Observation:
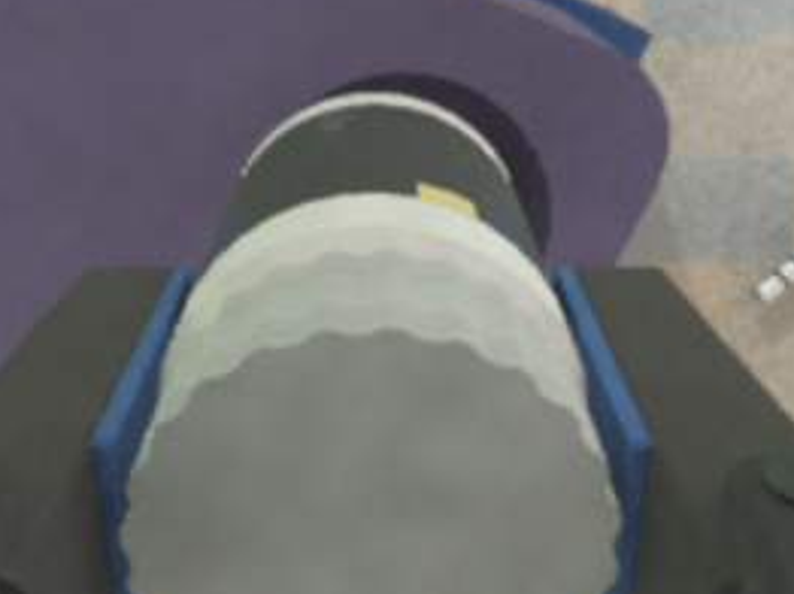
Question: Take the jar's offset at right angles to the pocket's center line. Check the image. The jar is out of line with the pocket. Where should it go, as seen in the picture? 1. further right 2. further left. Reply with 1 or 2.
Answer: 1
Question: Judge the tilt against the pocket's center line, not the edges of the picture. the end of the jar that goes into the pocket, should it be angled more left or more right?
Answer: left
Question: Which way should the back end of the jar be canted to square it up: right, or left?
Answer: It should be canted right.
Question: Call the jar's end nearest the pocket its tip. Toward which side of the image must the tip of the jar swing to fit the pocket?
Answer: Left
